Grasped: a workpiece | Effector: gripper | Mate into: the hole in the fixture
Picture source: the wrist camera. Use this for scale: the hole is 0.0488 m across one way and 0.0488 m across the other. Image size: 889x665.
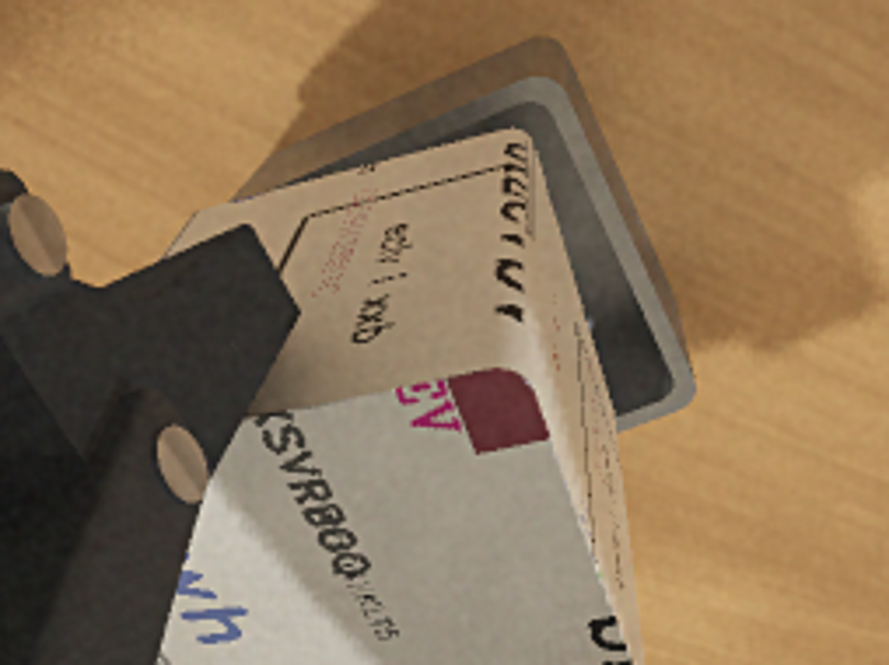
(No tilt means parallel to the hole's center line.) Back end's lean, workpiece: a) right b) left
a

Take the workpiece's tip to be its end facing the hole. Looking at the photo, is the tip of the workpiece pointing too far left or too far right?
It's pointing too far left.

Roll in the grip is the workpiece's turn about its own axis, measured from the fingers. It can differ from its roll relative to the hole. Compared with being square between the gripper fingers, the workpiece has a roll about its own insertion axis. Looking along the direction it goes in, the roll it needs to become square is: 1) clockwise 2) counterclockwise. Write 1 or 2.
2

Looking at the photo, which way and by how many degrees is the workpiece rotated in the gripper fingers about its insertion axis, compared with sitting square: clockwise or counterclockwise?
clockwise, 9°

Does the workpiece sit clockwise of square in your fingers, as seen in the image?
Yes

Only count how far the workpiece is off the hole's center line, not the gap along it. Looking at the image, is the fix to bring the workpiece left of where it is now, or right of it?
The fix is to bring it right.

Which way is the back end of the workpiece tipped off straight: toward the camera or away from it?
The back end is tipped away from the camera.

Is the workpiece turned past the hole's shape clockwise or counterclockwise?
clockwise

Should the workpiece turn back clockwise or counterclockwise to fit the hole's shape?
counterclockwise
